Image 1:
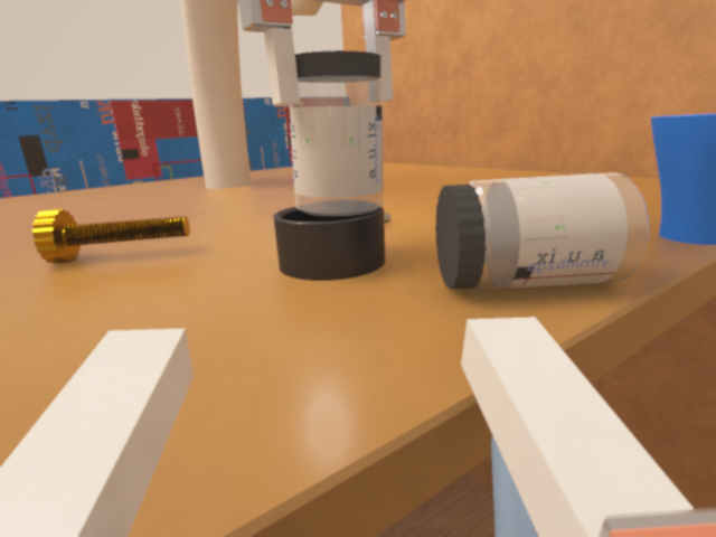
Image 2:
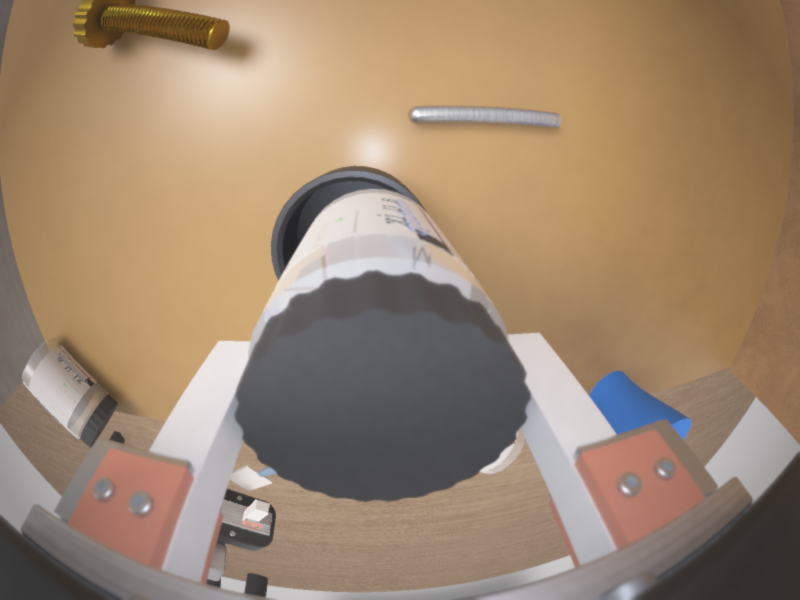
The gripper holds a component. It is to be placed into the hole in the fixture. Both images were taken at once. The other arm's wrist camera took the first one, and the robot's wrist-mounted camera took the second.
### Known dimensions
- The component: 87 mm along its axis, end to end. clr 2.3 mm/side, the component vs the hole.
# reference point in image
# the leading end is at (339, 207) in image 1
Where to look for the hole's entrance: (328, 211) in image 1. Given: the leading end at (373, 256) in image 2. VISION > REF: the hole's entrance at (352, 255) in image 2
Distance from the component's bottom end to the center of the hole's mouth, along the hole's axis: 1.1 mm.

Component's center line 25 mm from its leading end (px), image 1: (338, 167)
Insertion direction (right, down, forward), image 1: [0.05, 0.95, 0.31]
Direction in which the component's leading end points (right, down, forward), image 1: [0.02, 0.94, 0.33]
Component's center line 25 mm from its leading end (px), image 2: (374, 283)
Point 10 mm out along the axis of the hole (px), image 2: (351, 264)
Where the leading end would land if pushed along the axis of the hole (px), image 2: (373, 255)
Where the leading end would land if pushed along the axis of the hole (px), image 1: (339, 209)

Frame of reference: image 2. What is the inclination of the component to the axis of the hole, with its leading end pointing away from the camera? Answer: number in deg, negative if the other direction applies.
-2

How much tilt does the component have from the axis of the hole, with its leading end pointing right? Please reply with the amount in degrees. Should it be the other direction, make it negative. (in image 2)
-1

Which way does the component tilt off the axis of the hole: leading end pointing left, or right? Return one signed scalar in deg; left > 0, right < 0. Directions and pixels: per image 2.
+1

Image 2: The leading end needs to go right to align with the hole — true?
No

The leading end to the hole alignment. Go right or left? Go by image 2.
Left
